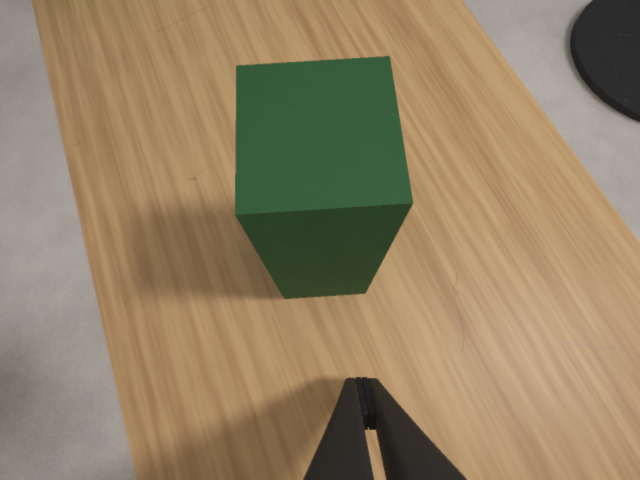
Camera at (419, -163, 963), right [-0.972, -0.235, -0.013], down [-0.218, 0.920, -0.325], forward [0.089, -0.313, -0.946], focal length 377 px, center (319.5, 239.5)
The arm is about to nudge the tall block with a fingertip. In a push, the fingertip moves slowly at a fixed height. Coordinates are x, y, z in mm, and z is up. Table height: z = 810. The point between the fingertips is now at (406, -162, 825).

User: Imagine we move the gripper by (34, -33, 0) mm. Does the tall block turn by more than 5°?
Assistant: Yes.
